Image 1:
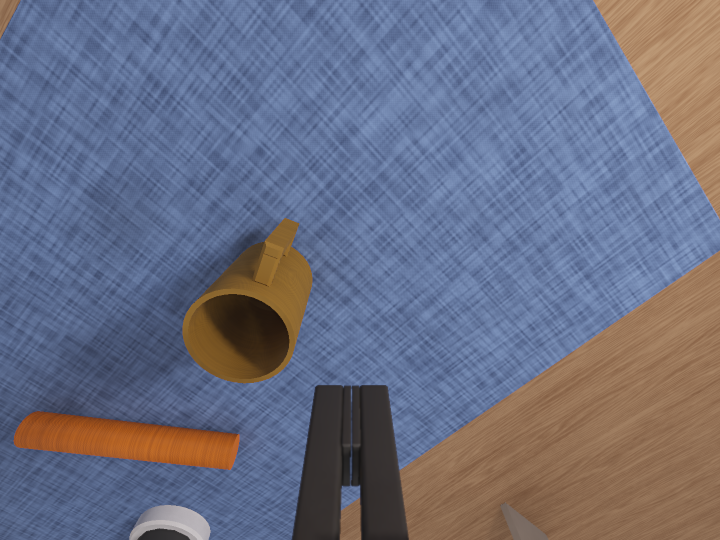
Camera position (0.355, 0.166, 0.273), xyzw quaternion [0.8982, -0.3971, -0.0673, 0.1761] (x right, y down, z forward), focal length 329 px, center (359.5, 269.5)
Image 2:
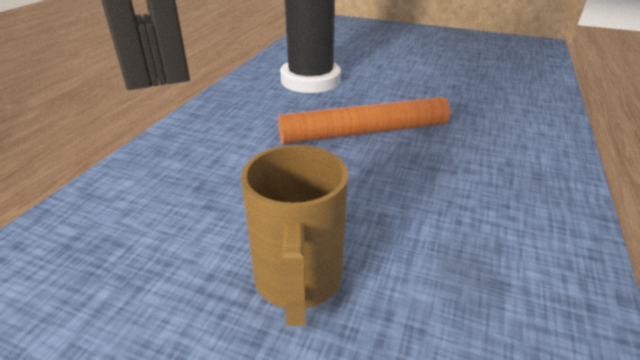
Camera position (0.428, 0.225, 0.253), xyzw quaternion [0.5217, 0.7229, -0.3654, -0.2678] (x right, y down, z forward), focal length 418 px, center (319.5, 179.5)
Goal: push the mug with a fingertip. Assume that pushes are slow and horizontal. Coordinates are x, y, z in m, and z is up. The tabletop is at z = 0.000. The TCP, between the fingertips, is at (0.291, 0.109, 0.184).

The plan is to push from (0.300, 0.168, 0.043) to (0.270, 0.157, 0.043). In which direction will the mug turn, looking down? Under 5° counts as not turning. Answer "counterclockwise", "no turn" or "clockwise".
no turn
